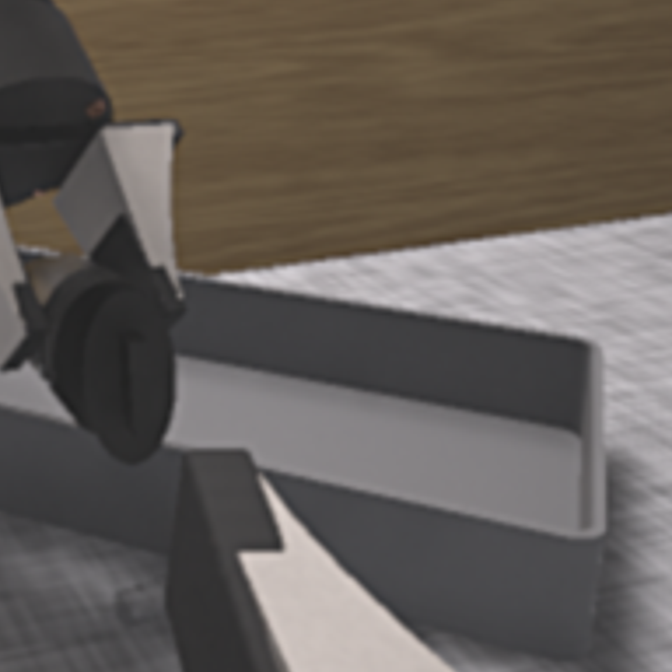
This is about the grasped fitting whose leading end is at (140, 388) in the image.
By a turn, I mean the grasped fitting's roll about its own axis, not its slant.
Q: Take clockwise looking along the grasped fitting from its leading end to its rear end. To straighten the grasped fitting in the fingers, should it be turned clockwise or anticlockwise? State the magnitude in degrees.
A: Clockwise, 5°
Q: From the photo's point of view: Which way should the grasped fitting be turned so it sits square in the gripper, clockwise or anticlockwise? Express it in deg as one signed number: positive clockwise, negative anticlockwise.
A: +5
